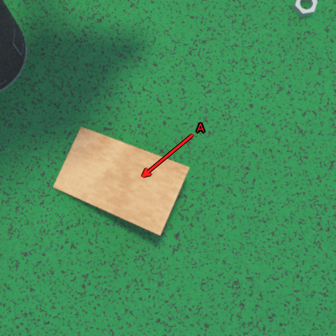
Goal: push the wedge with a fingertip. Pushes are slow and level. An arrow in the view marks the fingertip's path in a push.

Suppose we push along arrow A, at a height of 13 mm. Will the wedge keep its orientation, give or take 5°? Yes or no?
Yes
